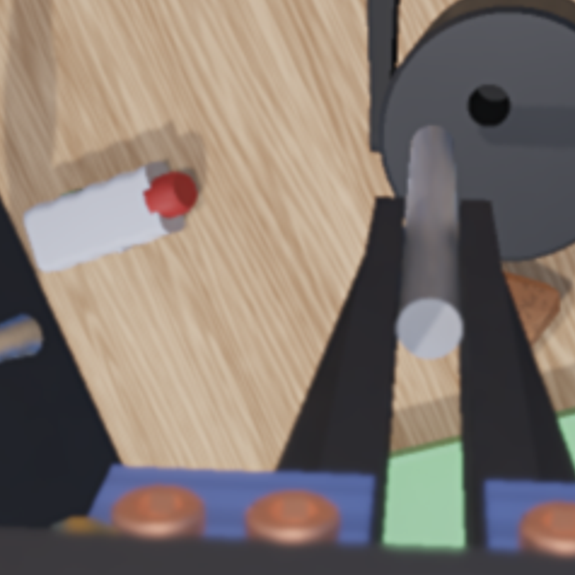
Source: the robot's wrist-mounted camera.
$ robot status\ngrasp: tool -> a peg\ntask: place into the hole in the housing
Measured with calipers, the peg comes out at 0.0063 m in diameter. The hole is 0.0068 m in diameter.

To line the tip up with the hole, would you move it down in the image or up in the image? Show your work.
Tip at [432, 146], hole at [489, 105]
Gap along the axis ≈ 14.6 mm
Pushed straight in, it lands at [440, 128]
Its miss has a component of 24.0 px down in the image
Scale that way ≈ 6.38 px/mm
Offset = 24.0 / 6.38 = 3.8 mm
=> Up
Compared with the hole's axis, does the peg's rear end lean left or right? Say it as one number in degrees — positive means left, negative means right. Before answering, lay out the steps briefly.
Tip at [432, 146]
50 mm back along its center line: [430, 253]
If it were straight, that would be at [397, 229]
The difference has a component of 33.5 px right
At about 8.85 px/mm, that's 33.5 / 8.85 = 3.8 mm
Its rear end leans asin(3.8 / 50) = 4° that way, so its tip points left
=> -4
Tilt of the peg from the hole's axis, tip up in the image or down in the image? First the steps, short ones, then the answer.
Tip at [432, 146]
50 mm back along its center line: [430, 253]
If it were straight, that would be at [397, 229]
The difference has a component of 23.7 px down in the image
At about 8.6 px/mm, that's 23.7 / 8.6 = 2.8 mm
Its rear end leans asin(2.8 / 50) = 3° that way, so its tip points up in the image
=> Up
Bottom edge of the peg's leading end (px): [432, 167]
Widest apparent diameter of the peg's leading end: 43 px
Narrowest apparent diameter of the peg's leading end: 41 px
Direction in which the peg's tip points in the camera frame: [0.03, -0.34, 0.94]
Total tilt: 5°
